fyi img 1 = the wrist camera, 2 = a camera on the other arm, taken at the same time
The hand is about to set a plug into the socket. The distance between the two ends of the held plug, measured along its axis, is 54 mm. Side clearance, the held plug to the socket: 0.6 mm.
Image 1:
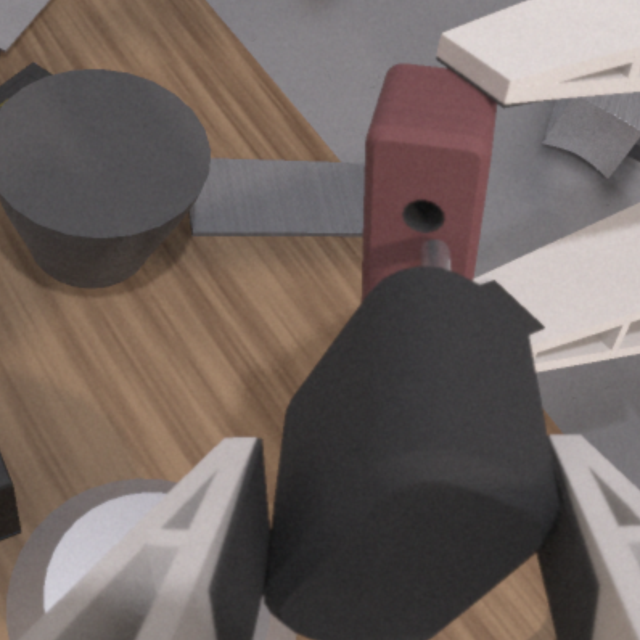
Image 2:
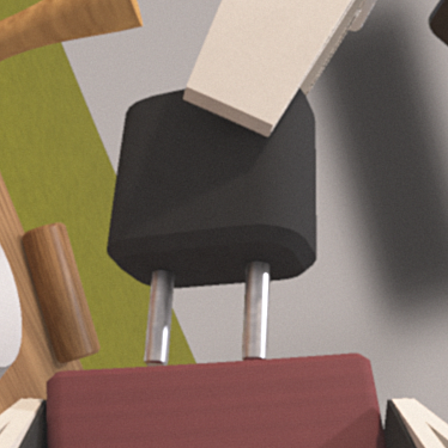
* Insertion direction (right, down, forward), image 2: [0.11, 0.90, -0.41]
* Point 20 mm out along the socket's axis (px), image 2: (215,274)
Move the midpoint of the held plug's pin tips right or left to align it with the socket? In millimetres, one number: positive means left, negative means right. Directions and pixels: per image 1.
-1.9
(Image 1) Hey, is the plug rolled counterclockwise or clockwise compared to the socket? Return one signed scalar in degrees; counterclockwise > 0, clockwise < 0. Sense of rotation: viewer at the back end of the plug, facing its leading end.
-28
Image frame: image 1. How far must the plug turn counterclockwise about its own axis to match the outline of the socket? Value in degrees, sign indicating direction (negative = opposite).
28
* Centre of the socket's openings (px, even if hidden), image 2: (227,375)
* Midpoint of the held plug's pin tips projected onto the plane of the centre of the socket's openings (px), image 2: (205,381)
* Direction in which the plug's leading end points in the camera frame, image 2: [-0.06, 0.95, -0.30]
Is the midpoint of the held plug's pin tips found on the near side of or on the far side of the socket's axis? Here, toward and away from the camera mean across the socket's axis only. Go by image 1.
Far side
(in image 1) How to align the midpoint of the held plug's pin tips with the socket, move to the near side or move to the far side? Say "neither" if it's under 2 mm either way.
Near side
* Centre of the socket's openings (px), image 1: (419,263)
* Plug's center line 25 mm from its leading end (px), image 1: (402,403)
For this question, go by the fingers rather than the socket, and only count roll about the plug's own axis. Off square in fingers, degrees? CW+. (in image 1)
+32°
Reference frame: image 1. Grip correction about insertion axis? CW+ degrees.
-32°
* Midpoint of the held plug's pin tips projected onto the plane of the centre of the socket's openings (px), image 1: (404,278)
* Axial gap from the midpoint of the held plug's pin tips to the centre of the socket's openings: 3.3 mm
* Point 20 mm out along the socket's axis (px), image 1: (401,359)
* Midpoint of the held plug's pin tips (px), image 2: (203,363)
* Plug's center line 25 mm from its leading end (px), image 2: (211,235)
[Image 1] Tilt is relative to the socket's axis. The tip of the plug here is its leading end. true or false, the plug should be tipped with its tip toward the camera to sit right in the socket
true
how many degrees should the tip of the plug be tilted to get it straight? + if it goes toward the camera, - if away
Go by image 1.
+9°
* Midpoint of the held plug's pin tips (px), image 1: (401,292)
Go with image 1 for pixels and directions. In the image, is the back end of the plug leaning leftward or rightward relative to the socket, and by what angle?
Rightward, 7°
